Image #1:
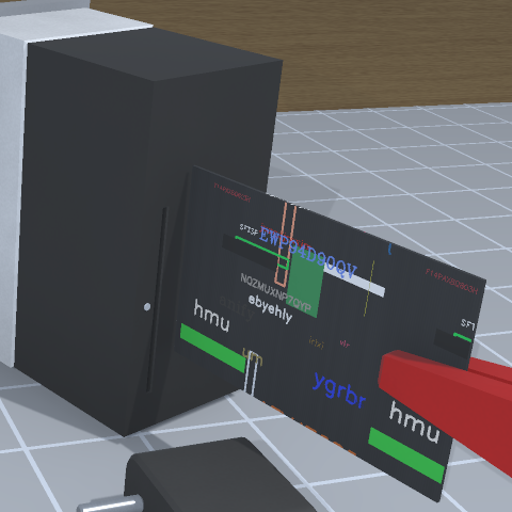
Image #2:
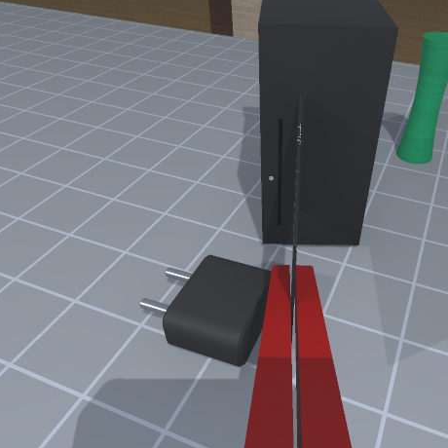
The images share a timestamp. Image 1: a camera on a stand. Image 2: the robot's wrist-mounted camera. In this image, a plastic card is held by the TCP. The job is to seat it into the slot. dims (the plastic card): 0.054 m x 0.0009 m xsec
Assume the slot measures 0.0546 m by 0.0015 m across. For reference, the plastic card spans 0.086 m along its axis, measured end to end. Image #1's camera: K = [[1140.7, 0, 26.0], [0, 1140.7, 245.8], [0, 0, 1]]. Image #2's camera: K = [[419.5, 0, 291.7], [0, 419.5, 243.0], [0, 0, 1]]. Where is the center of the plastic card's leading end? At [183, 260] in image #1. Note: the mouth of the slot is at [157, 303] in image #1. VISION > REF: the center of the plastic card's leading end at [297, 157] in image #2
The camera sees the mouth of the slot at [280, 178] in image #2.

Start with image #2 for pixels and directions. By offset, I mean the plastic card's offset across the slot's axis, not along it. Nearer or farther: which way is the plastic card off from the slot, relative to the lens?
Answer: Nearer

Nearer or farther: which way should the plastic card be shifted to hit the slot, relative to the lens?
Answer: Farther

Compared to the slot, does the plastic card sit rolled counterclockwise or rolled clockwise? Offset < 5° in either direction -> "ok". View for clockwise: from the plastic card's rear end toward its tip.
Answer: ok

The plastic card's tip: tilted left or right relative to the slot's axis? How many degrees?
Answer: 3° right
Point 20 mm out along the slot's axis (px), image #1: [211, 330]
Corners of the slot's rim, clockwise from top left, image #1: [163, 211], [167, 210], [151, 388], [147, 390]
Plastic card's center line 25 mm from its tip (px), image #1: [251, 293]
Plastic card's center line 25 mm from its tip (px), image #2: [296, 191]
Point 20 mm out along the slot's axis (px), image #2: [279, 204]
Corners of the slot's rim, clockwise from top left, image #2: [279, 121], [283, 121], [281, 224], [277, 224]
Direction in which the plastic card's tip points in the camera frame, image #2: [0.03, -0.66, 0.75]
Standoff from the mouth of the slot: 1.3 mm
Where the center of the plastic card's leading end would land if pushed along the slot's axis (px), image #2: [297, 155]
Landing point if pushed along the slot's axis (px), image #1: [180, 259]

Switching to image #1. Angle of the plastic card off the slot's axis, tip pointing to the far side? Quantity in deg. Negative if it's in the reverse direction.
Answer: 2
